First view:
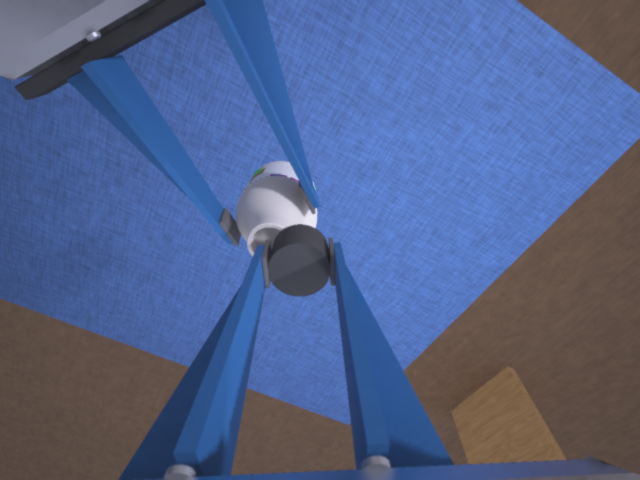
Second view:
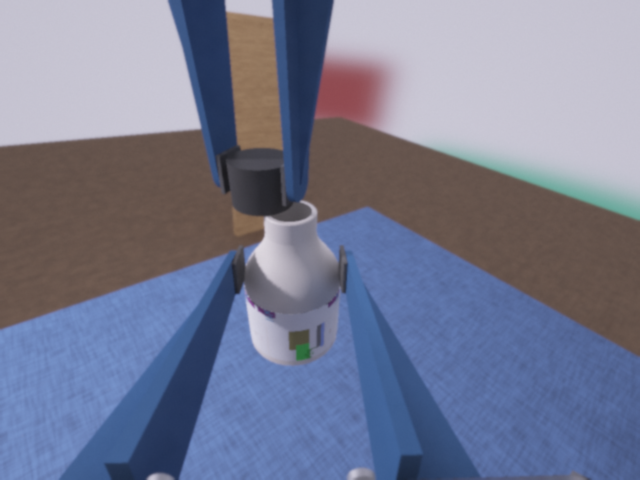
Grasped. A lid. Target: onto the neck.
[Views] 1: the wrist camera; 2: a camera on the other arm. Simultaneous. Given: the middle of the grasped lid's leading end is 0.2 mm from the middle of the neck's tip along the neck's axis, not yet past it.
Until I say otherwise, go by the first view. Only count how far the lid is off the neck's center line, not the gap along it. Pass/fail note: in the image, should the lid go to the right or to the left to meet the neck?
To the left

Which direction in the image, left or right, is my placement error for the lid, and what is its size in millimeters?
Right, 16 mm

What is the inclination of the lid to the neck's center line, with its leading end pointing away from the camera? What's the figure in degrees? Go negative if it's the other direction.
0
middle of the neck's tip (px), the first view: [270, 244]
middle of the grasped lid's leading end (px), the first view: [300, 249]
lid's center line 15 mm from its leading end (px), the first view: [299, 264]
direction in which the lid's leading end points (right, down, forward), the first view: [-0.03, -0.45, 0.89]
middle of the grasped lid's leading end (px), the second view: [263, 201]
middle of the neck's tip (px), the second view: [290, 211]
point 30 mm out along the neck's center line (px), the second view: [288, 145]
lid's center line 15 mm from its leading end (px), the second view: [261, 171]
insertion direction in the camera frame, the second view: [-0.02, 0.83, 0.55]
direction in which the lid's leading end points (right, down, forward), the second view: [-0.02, 0.83, 0.55]
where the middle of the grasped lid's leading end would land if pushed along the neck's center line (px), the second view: [263, 202]
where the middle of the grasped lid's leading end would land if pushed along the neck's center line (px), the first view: [300, 249]
